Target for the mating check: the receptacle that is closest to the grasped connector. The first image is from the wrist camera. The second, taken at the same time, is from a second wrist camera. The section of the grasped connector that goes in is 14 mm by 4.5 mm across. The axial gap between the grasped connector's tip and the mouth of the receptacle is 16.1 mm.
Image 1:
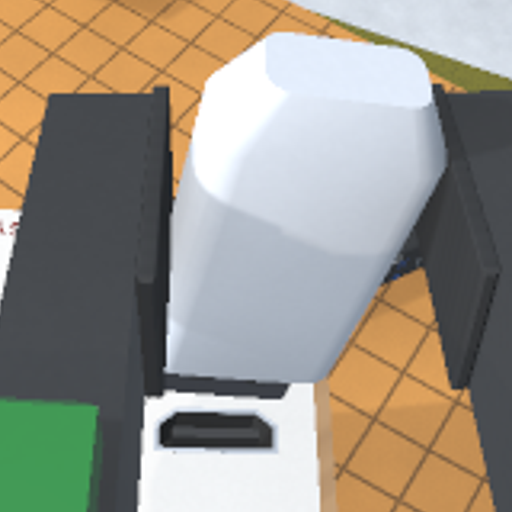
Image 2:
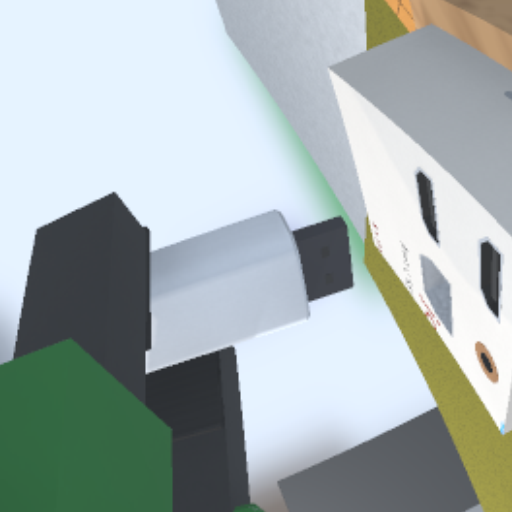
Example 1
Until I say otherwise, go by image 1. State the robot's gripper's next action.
Tilt the grasped connector's rear end 6° to the left and 5° nearer to the camera, pivoting on its tip. Shift the grasped connector 0.9 mm to the right. Then push it straight in.
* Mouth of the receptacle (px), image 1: (216, 430)
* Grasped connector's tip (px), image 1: (220, 379)
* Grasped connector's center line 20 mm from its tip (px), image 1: (261, 284)
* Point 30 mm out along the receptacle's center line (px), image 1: (241, 323)
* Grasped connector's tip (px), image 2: (346, 248)
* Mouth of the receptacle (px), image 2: (427, 205)
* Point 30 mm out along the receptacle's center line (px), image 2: (270, 281)
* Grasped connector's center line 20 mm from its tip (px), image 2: (232, 286)
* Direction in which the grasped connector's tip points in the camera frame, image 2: [0.94, -0.31, -0.17]
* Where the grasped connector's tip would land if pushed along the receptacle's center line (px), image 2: (427, 209)
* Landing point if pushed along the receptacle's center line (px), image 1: (209, 430)
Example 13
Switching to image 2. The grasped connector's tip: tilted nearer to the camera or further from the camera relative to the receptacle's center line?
Further
